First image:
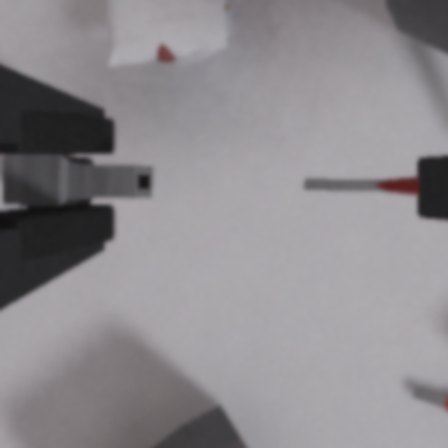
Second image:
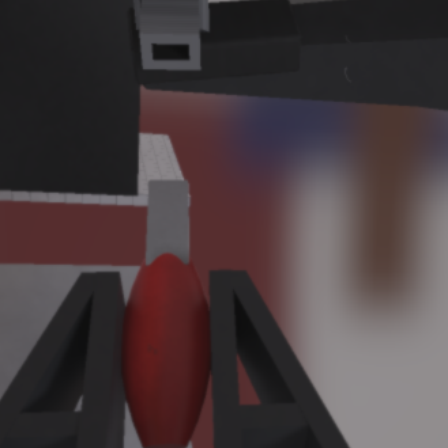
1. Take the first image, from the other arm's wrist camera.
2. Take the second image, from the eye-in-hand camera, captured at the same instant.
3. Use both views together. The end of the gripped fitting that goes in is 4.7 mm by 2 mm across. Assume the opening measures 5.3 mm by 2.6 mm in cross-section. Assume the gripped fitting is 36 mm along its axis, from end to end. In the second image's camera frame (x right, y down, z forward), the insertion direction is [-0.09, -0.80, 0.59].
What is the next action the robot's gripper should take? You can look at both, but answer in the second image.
It's lined up and straight, so guide it straight in.
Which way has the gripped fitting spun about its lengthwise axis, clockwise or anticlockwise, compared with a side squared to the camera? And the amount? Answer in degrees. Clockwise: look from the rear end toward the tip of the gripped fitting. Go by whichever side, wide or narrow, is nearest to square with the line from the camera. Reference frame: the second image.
Anticlockwise, 4°
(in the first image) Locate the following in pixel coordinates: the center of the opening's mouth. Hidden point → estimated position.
(144, 181)
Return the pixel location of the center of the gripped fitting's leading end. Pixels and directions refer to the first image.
(305, 184)
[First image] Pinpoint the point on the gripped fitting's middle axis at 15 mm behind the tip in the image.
(399, 185)
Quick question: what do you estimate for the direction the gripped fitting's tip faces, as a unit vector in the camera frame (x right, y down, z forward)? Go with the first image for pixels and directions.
[-0.98, -0.01, 0.20]
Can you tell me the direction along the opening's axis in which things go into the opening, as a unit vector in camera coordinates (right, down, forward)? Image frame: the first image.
[-0.98, -0.01, 0.20]
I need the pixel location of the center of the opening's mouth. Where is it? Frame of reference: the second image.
(170, 52)
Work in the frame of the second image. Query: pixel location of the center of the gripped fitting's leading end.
(168, 185)
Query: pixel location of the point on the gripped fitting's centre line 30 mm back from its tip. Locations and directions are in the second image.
(166, 397)
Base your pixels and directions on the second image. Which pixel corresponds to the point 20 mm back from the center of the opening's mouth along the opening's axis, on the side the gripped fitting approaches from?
(169, 142)
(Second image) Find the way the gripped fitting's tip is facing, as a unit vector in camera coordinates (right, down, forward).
[-0.09, -0.80, 0.59]
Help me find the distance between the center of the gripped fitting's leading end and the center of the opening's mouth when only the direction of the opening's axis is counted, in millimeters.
28.1 mm
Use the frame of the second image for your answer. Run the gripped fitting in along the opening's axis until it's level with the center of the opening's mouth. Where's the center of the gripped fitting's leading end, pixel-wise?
(170, 52)
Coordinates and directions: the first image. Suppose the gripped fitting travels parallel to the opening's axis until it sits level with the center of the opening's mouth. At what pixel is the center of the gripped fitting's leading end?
(144, 181)
